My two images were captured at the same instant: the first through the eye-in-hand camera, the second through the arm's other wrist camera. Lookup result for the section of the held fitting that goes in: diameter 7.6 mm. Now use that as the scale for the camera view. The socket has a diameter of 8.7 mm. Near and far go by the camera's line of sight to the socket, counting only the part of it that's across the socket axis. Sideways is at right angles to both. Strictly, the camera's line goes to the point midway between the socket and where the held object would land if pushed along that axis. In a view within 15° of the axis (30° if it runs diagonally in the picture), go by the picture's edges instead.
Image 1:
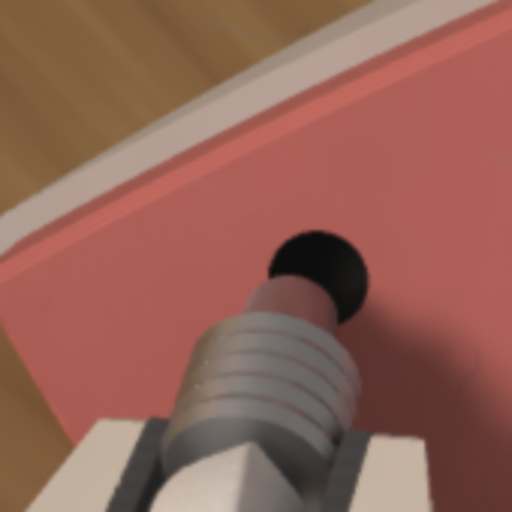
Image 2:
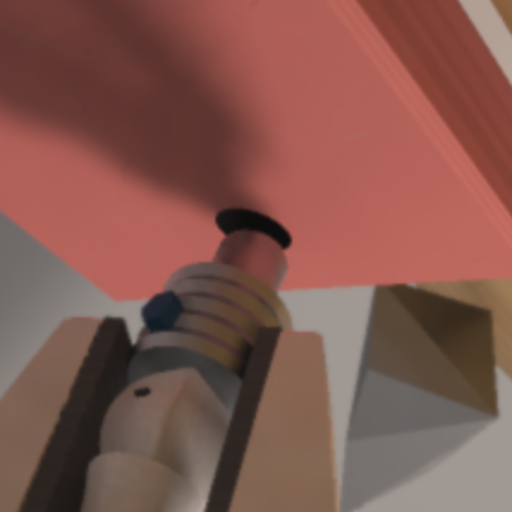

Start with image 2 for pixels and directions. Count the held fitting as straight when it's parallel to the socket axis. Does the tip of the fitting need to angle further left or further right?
Further left
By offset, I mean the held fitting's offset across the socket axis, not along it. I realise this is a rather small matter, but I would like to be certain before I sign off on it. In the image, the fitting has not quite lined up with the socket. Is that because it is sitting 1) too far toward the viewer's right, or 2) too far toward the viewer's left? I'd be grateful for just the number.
1
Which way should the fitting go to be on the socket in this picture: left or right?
left
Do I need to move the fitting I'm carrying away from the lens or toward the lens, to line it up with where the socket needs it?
I need to move it away from the lens.
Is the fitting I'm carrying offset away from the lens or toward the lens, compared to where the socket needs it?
It's offset toward the lens.
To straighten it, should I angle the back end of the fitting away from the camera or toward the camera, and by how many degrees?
Away from the camera, 18 degrees
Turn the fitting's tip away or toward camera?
toward
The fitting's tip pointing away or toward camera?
away
